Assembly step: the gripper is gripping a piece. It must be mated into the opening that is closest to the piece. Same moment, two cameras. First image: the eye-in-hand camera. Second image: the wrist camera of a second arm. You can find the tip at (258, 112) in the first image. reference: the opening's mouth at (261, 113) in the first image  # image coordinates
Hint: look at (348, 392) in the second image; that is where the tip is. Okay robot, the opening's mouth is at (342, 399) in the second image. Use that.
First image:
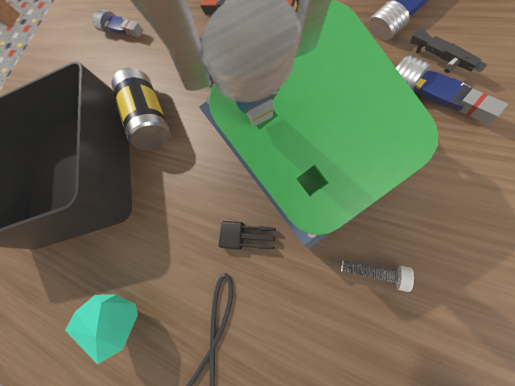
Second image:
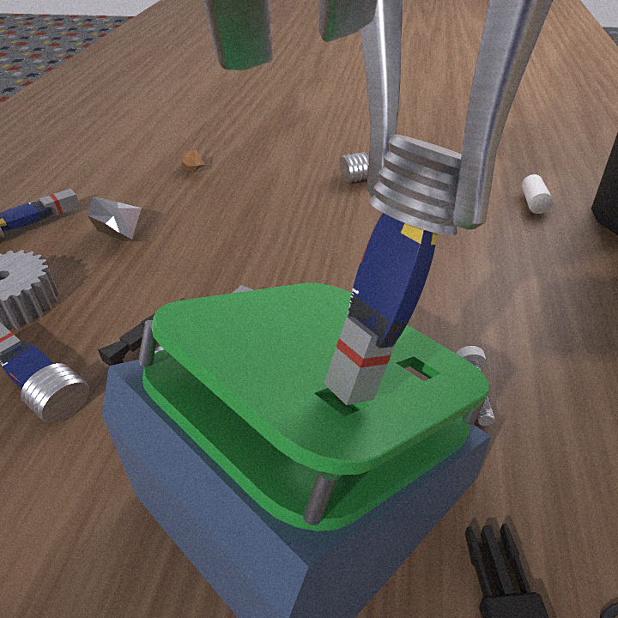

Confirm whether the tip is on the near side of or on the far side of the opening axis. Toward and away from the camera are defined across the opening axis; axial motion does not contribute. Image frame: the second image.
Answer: Near side
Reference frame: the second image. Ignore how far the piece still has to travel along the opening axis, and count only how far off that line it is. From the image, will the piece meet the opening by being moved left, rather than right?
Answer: Yes
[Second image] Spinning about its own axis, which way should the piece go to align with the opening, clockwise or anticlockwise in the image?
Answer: It should go anticlockwise.
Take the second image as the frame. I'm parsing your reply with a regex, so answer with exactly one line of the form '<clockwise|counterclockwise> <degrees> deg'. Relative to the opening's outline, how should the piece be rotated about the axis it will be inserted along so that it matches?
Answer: counterclockwise 11 deg
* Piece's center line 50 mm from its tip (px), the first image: (253, 73)
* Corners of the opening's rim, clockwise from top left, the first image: (245, 111), (263, 96), (278, 115), (259, 130)
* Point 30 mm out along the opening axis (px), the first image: (260, 95)
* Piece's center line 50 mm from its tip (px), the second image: (404, 236)
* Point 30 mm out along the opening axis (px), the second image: (372, 312)
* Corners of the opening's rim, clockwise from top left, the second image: (313, 393), (339, 383), (369, 405), (344, 416)
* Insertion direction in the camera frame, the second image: [-0.27, 0.88, 0.39]
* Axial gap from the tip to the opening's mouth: 4 mm
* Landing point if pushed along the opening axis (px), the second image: (344, 402)
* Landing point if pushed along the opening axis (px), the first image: (258, 114)
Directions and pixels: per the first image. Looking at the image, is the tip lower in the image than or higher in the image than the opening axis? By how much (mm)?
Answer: Lower, 1 mm
